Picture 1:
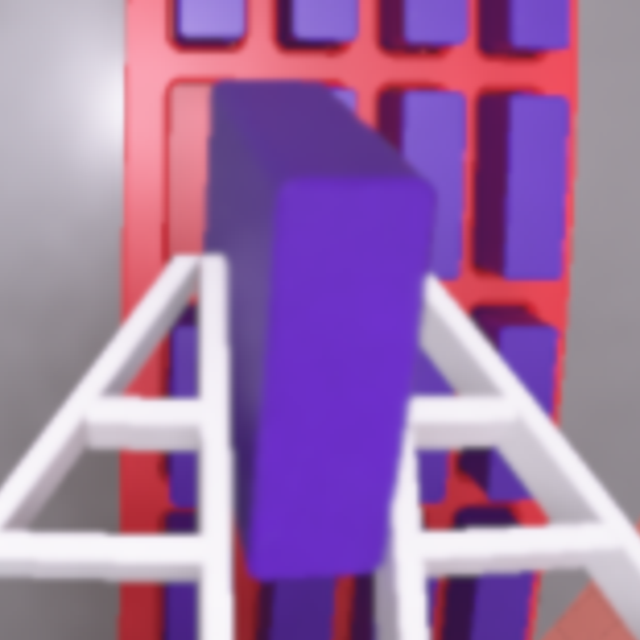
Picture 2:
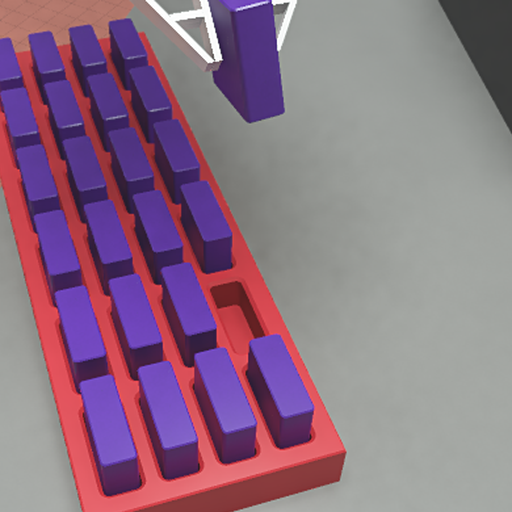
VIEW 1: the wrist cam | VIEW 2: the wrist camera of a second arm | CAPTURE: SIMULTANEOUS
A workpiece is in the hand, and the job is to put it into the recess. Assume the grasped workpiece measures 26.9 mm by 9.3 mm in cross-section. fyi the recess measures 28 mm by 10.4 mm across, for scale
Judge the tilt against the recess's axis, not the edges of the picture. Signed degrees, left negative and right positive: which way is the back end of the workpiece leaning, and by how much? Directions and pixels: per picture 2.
-10.0°
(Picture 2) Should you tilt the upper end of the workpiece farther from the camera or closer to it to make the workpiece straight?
closer
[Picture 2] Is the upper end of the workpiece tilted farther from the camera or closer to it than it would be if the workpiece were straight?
farther
